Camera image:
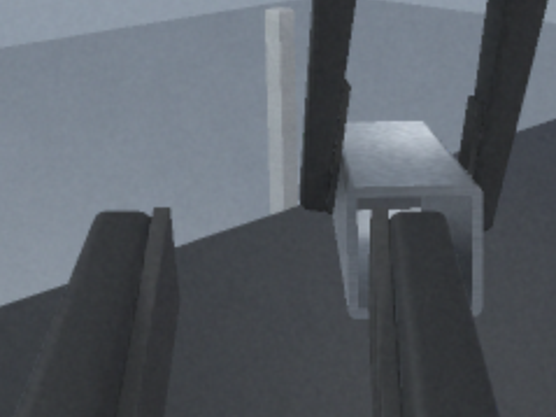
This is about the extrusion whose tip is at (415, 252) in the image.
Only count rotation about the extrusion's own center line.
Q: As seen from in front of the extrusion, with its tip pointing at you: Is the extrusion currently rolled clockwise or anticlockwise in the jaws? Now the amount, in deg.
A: anticlockwise, 9 deg

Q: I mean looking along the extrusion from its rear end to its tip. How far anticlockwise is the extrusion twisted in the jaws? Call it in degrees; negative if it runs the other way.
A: -9
